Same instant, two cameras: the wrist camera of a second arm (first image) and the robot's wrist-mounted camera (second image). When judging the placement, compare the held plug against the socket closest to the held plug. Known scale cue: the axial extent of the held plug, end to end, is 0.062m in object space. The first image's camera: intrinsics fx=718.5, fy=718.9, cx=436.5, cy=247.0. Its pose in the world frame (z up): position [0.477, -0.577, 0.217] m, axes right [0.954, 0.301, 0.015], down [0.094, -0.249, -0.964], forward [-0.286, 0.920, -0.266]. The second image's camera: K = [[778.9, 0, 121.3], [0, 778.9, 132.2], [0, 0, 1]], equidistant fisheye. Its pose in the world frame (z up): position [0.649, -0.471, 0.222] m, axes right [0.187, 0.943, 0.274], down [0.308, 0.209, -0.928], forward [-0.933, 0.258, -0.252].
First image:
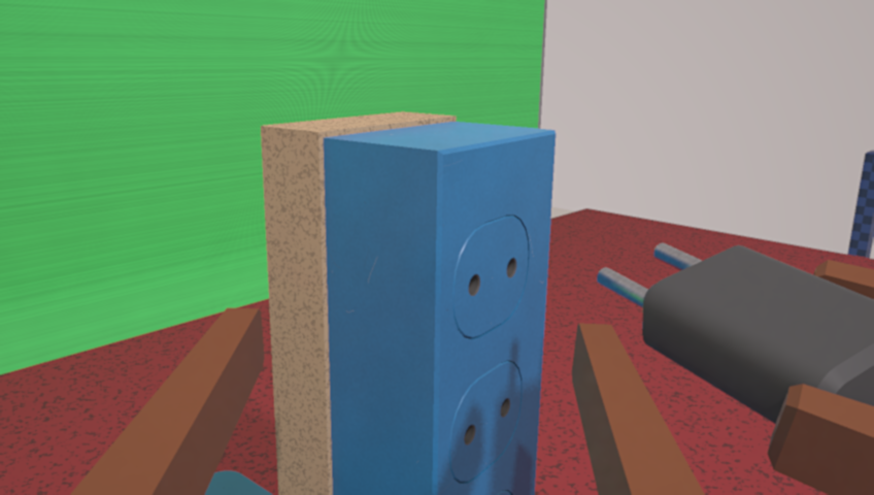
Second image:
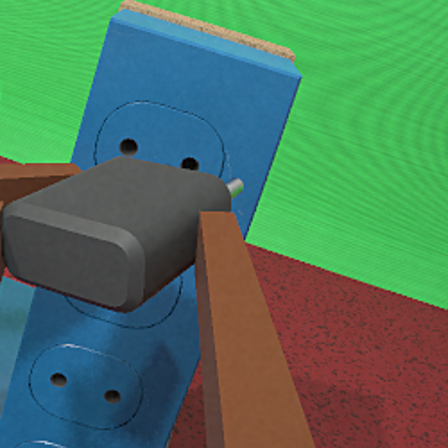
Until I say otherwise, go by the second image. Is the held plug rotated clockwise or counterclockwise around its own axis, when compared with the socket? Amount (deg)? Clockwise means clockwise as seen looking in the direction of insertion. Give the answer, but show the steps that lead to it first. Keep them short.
Across its tip, its midline runs from [201, 185] to [202, 170]
Matched to the socket, that would run from [200, 185] to [204, 170]
So it's rolled about 13° counterclockwise
=> counterclockwise, 13 degrees

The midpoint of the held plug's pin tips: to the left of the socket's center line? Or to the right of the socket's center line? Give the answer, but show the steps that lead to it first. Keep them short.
Tip at [202, 178], socket at [159, 157]
Gap along the axis ≈ 32.5 mm
Pushed straight in, it lands at [203, 146]
Its miss has a component of 44.4 px right
Scale that way ≈ 3.37 px/mm
Offset = 44.4 / 3.37 = 13.2 mm
=> right

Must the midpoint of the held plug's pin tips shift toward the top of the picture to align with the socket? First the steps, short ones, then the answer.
Tip at [202, 178], socket at [159, 157]
Gap along the axis ≈ 32.5 mm
Pushed straight in, it lands at [203, 146]
Its miss has a component of 11.7 px toward the top of the picture
Scale that way ≈ 3.27 px/mm
Offset = 11.7 / 3.27 = 3.6 mm
=> no
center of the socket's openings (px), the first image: [493, 276]
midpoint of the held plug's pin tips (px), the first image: [631, 262]
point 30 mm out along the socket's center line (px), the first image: [600, 299]
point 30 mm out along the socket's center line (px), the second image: [151, 187]
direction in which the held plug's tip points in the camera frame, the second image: [0.51, -0.20, 0.83]
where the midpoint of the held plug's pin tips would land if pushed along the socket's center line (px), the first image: [516, 241]

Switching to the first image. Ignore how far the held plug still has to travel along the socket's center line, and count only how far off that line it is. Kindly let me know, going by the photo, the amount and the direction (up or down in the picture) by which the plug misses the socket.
Up, 10.4 mm
